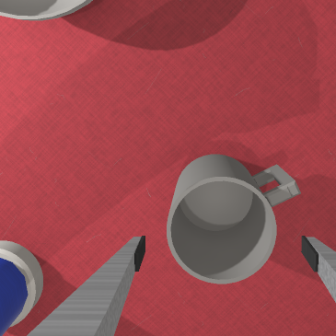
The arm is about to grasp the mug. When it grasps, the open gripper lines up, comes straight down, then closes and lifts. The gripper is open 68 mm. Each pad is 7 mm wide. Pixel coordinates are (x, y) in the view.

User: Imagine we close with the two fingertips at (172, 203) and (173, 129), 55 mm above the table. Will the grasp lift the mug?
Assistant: No.
